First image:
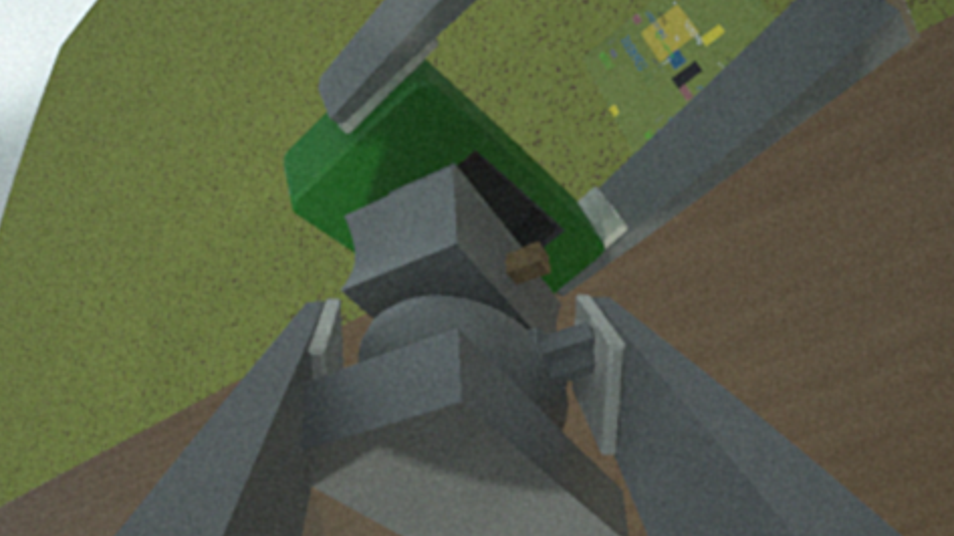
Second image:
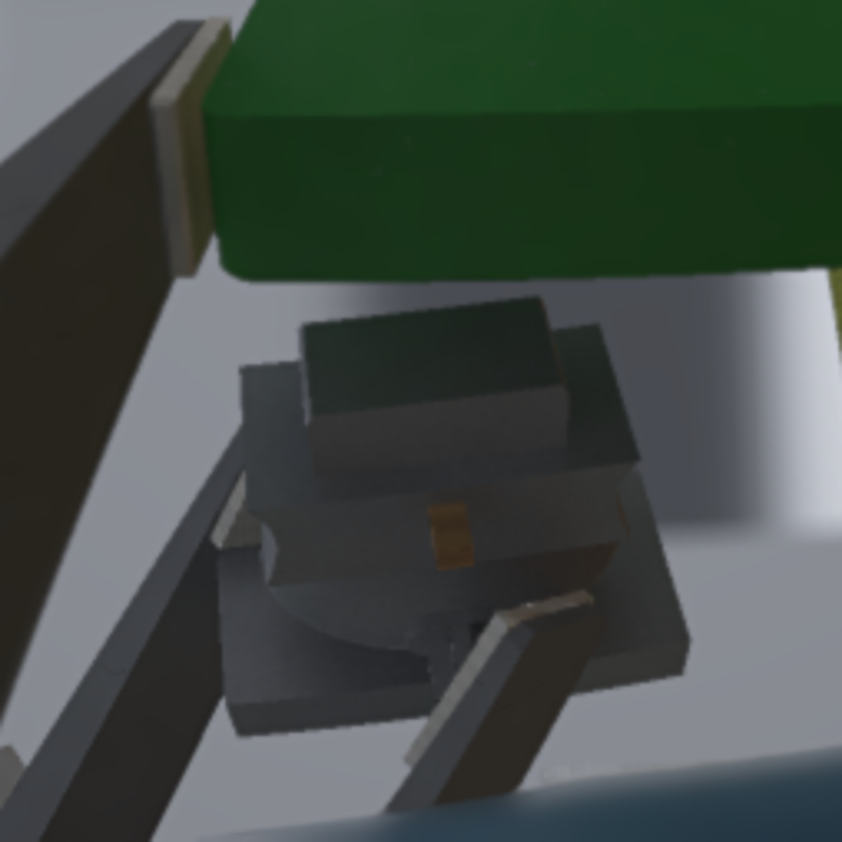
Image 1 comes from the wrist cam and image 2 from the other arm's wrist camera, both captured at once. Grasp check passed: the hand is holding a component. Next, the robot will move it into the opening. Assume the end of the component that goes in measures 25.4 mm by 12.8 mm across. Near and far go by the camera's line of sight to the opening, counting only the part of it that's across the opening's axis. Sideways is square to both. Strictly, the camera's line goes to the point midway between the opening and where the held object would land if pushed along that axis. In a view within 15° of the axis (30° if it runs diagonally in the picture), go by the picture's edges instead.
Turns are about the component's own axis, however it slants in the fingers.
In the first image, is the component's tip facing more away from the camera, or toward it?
Away
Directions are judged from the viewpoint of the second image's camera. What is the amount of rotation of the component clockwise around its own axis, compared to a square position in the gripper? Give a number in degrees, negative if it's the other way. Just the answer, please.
+31
